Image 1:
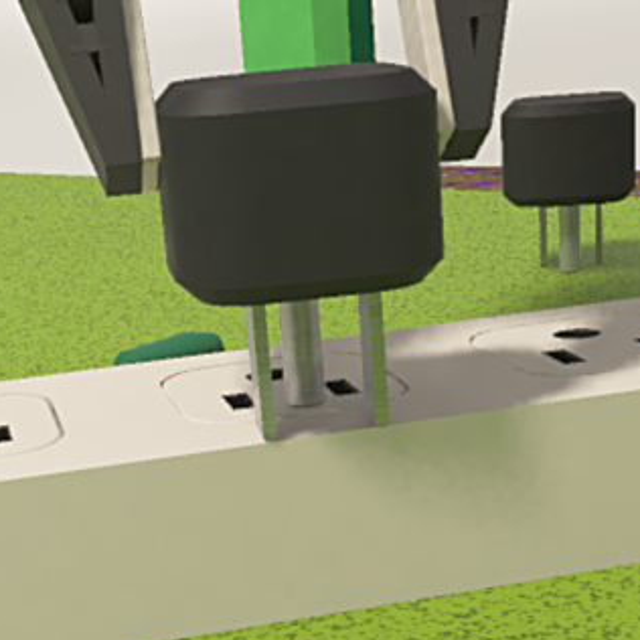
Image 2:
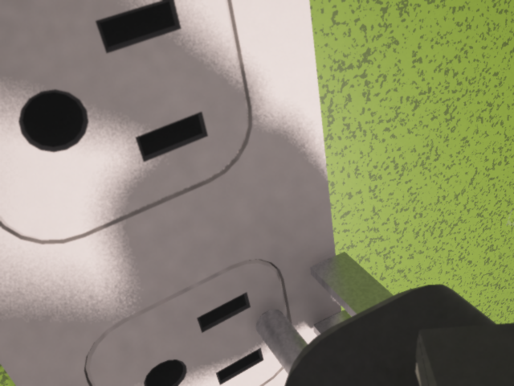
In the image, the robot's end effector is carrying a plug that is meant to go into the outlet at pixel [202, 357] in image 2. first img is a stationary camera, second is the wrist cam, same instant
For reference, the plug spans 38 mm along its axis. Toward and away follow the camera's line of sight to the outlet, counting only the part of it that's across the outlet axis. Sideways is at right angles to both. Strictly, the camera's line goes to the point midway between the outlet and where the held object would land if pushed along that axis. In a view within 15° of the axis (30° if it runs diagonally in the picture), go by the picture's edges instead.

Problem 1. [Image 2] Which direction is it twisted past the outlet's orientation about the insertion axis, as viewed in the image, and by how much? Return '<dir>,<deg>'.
clockwise,5
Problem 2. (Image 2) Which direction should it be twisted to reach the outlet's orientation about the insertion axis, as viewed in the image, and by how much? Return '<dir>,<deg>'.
counterclockwise,5
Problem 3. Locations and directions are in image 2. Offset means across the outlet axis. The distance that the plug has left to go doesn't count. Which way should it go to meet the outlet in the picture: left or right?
Left
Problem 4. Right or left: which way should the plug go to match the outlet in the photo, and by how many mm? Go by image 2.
Left, 16.6 mm
